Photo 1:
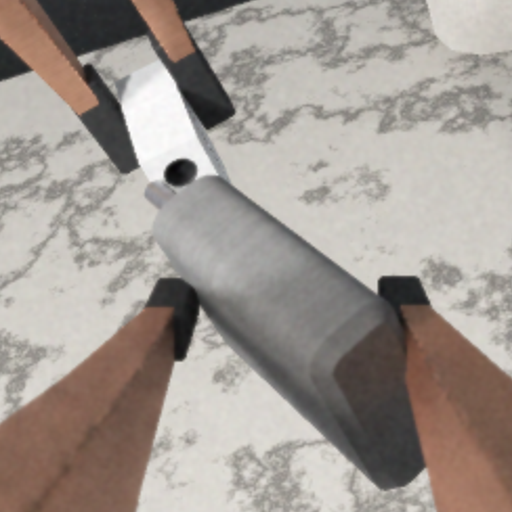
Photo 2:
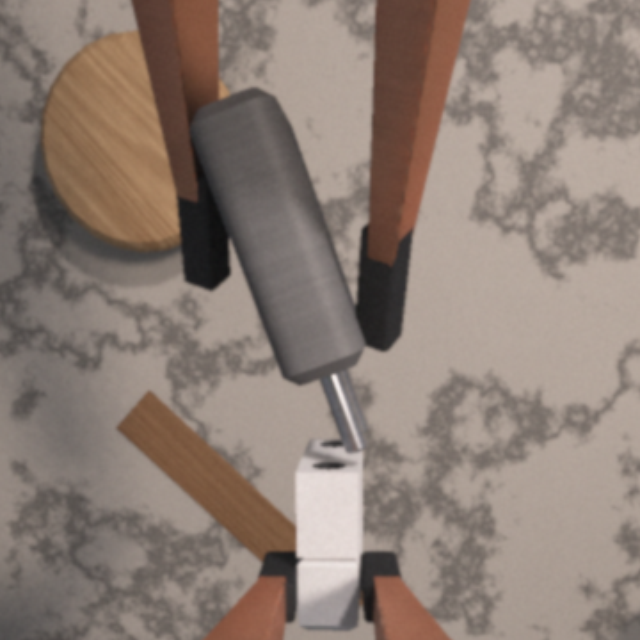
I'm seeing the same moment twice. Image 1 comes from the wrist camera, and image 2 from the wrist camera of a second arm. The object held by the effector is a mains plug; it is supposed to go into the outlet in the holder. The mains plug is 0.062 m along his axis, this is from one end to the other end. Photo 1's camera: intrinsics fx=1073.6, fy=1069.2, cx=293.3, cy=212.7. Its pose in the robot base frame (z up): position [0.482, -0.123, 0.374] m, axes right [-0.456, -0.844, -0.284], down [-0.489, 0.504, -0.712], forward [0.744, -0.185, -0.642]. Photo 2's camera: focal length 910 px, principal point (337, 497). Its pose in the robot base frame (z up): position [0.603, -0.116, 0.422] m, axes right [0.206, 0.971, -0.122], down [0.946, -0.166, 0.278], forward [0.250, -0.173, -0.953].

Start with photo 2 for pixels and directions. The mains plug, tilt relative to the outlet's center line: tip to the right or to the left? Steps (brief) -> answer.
Tip at (359, 441)
50 mm back along its center line: (265, 184)
If it were straight, that would be at (359, 165)
The difference has a component of 94.7 px to the left
At about 5.58 px/mm, that's 94.7 / 5.58 = 17.0 mm
Its rear end leans asin(17.0 / 50) = 20° that way, so its tip points to the right
=> right
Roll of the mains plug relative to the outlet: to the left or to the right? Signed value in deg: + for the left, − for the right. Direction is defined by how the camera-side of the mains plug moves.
-1
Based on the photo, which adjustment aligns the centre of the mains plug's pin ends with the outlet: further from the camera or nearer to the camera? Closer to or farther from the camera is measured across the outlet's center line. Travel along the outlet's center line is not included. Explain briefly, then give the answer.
Photo 2: tip at (359, 441), outlet at (332, 454)
Photo 1: tip at (175, 223), outlet at (201, 207)
Let g be the gap along the axis, d the offset away from photo 2's camera, and s the offset to the right in photo 2
s ≈ 5.2 mm
In photo 2 it looks 2.4 mm out along the axis: 0.98 g + 0.22 d = 2.4
In photo 1 it looks 1.2 mm out along the axis: 0.63 g + 0.77 d + 0.15 s = 1.2
Solving: g = 2.8 mm, d = -1.8 mm
=> further
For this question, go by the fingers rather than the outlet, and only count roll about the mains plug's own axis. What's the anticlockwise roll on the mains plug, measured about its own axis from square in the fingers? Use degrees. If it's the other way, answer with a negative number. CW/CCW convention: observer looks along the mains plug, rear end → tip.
24
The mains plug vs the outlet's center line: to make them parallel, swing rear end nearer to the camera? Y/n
yes
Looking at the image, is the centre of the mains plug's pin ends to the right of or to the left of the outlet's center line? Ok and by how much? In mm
right, 5.2 mm
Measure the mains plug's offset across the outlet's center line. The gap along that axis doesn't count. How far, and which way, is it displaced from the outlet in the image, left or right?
5.2 mm right
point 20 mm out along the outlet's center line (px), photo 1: (226, 275)
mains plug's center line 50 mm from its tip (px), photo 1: (341, 365)
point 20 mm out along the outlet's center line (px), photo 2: (331, 351)
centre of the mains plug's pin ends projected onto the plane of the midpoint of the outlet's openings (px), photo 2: (359, 456)
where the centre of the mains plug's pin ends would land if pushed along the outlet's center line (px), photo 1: (172, 214)
